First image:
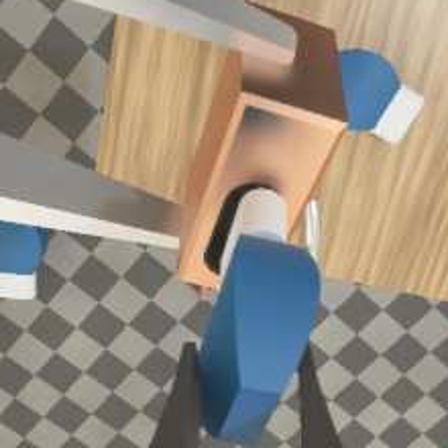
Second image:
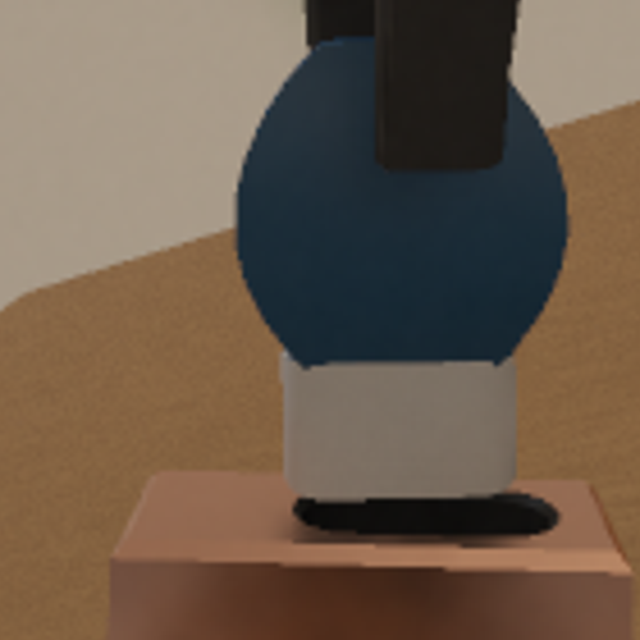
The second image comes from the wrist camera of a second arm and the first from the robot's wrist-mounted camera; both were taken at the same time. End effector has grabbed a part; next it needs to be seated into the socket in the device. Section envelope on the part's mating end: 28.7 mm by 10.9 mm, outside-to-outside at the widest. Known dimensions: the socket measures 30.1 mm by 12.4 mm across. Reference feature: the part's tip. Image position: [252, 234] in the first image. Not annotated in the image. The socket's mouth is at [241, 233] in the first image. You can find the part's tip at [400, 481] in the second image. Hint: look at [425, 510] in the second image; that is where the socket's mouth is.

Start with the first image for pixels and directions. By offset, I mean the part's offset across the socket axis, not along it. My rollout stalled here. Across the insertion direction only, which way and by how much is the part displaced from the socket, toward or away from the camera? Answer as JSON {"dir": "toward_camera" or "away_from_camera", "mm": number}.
{"dir": "toward_camera", "mm": 2}

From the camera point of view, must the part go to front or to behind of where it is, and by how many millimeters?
To behind, 2 mm

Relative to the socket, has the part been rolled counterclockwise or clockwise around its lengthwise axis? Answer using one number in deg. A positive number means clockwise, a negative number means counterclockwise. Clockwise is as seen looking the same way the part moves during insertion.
-3

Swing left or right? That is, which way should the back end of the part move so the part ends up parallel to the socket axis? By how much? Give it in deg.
0 degrees

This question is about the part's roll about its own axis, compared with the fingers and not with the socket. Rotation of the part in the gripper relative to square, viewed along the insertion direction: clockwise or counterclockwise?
Clockwise

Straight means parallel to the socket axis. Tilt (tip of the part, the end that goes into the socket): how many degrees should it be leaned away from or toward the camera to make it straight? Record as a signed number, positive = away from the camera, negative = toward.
-2°

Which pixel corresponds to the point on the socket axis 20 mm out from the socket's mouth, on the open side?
[240, 292]

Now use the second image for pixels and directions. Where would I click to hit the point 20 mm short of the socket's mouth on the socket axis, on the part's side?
[427, 339]

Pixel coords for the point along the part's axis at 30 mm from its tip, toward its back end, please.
[397, 231]

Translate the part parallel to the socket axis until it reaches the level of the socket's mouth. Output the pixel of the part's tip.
[400, 504]

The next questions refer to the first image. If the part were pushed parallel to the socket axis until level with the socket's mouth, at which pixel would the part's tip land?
[252, 226]

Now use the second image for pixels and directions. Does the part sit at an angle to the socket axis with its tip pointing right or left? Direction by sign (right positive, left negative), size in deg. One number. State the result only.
1

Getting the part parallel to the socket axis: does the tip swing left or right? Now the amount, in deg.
Left, 1 degree
